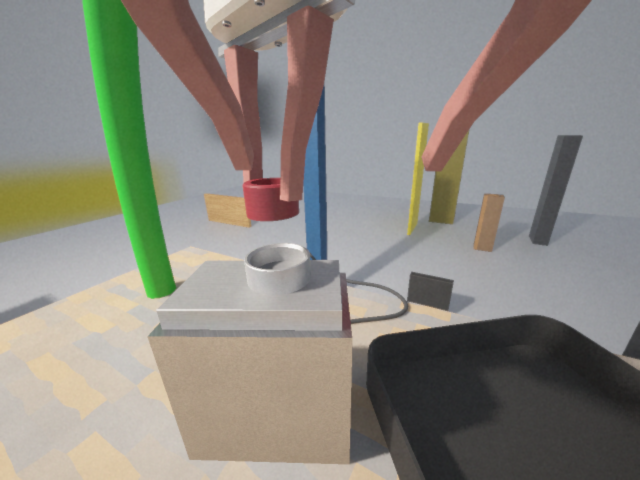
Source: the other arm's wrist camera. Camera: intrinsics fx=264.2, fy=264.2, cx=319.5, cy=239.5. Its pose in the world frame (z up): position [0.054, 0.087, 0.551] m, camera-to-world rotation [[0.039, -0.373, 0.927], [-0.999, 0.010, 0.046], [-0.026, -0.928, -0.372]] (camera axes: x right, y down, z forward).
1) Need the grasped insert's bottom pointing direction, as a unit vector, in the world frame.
[0.00, 0.00, -1.00]

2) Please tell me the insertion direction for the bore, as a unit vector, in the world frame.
[0.00, 0.00, -1.00]
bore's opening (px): [277, 255]
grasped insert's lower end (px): [273, 213]
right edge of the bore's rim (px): [304, 252]
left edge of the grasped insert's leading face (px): [246, 215]
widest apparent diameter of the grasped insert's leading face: 53 px
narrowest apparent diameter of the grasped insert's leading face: 14 px
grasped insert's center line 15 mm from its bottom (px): [271, 191]
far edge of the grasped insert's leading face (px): [272, 207]
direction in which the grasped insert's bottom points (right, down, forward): [0.03, 0.93, 0.37]
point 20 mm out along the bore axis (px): [275, 229]
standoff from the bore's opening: 0.0312 m
